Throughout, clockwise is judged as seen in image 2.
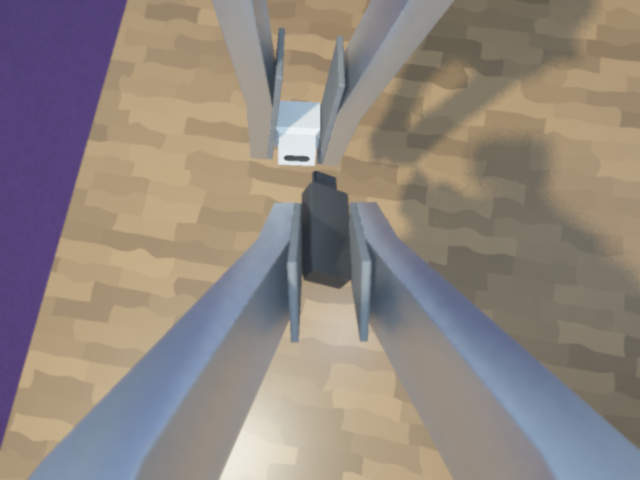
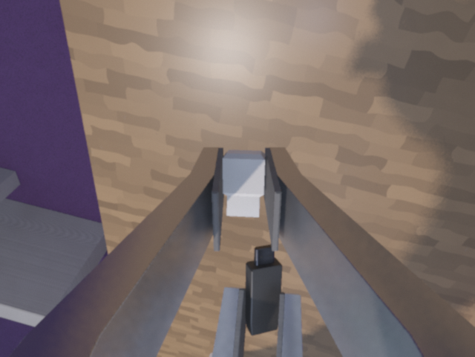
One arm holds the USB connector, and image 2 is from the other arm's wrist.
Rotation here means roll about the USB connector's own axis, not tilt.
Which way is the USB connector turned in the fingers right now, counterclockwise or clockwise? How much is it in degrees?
28° counterclockwise
